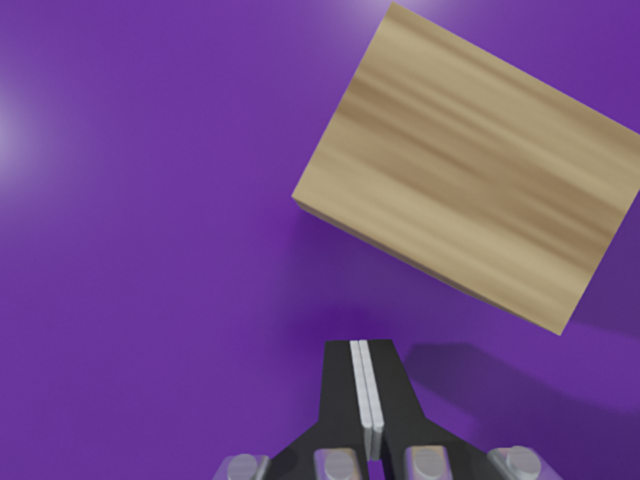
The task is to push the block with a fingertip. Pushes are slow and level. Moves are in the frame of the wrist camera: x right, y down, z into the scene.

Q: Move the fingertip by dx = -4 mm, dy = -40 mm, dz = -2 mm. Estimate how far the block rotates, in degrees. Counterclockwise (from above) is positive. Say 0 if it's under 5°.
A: -27
